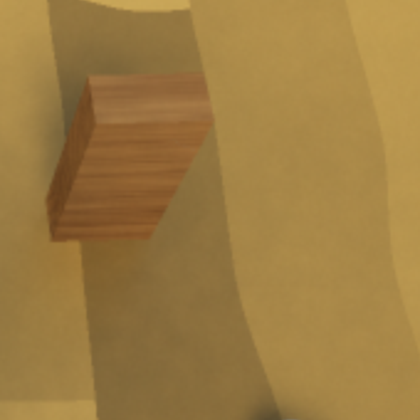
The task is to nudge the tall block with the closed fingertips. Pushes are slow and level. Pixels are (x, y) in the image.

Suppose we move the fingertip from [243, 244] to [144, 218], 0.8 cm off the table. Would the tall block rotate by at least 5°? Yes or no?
No
